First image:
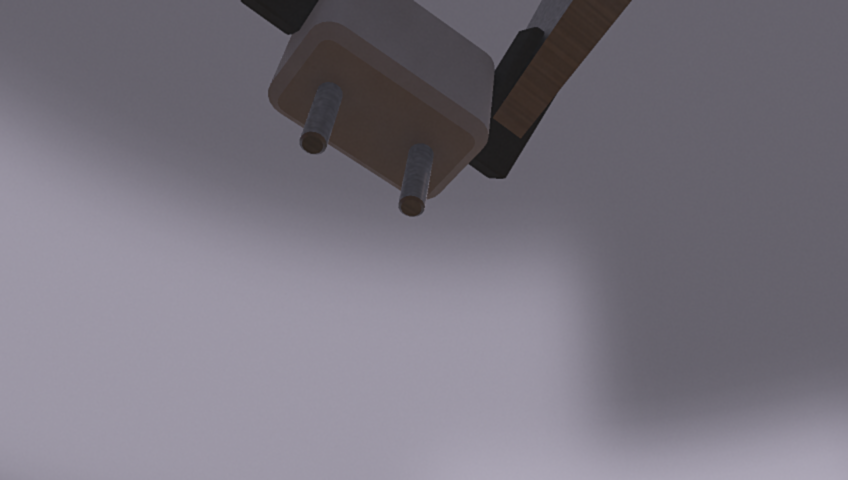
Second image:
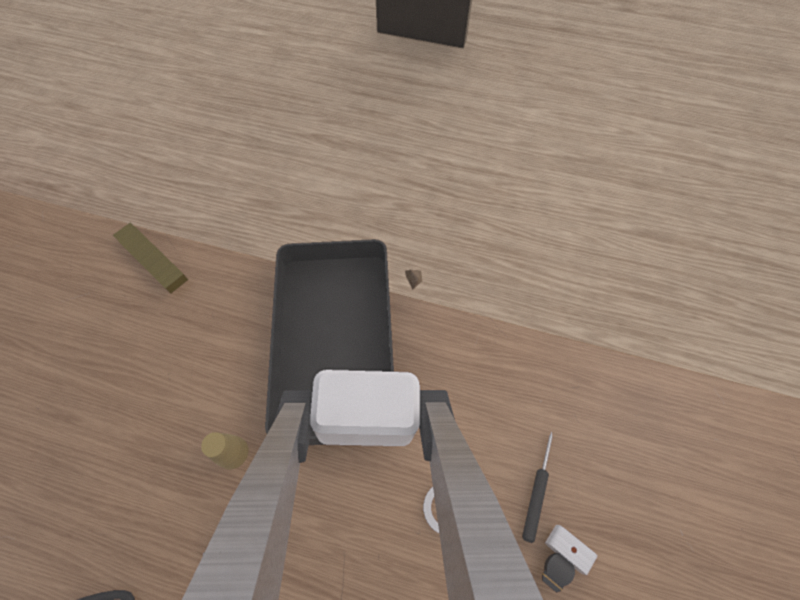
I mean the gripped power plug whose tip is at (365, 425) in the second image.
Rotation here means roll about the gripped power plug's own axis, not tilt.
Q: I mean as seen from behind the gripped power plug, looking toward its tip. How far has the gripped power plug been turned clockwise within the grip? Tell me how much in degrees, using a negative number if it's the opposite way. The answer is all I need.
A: 2
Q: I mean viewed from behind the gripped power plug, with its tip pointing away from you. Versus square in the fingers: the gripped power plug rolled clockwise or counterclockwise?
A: clockwise
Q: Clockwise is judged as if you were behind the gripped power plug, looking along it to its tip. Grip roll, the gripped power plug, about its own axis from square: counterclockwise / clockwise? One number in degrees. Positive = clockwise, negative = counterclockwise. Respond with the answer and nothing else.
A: 2
